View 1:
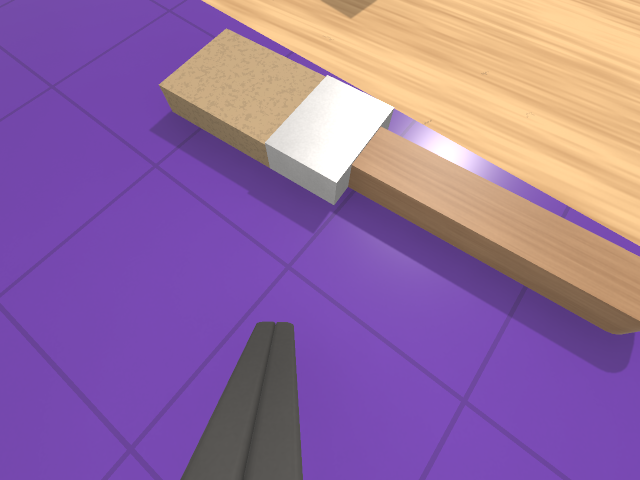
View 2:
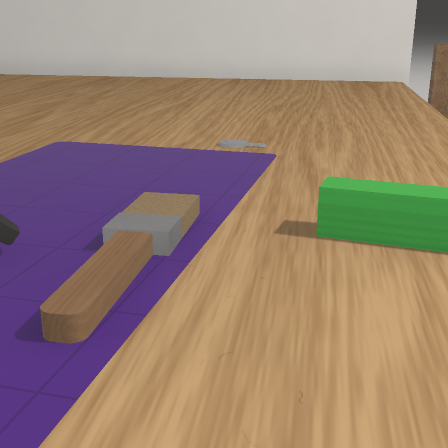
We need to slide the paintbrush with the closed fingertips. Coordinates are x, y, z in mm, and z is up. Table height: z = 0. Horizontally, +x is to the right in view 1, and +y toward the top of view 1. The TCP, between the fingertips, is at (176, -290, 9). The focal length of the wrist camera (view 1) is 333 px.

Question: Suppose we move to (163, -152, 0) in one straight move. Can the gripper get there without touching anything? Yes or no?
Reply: No
